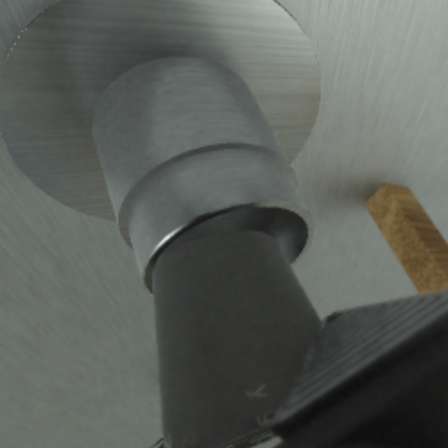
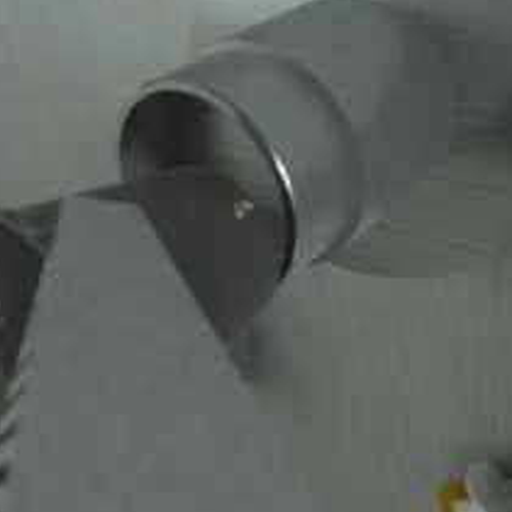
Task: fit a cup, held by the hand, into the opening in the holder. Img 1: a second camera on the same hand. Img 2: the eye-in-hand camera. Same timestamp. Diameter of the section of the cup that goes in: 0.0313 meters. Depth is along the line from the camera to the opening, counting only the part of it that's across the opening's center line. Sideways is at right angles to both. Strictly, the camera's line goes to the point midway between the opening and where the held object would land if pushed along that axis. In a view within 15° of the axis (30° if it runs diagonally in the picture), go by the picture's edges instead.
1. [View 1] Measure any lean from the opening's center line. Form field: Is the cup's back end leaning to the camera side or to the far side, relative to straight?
The back end leans 4.4° to the far side.
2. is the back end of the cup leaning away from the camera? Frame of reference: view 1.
yes
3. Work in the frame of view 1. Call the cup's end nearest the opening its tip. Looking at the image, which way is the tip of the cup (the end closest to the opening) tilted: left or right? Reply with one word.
right
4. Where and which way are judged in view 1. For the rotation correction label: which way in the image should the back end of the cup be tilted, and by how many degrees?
Right, 3.7°
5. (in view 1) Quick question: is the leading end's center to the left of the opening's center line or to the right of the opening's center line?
left
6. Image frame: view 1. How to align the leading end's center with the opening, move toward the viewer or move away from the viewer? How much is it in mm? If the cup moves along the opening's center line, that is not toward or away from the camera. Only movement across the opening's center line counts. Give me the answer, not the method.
8.5 mm away
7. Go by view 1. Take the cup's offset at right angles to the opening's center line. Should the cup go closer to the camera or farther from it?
Farther
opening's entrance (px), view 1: (236, 259)
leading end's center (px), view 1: (218, 264)
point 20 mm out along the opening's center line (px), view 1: (261, 322)
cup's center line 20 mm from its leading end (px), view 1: (241, 338)
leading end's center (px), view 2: (208, 243)
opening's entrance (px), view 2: (192, 194)
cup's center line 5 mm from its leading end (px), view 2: (191, 253)
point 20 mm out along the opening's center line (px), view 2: (118, 240)
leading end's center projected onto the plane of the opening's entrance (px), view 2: (224, 232)
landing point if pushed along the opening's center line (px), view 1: (212, 250)
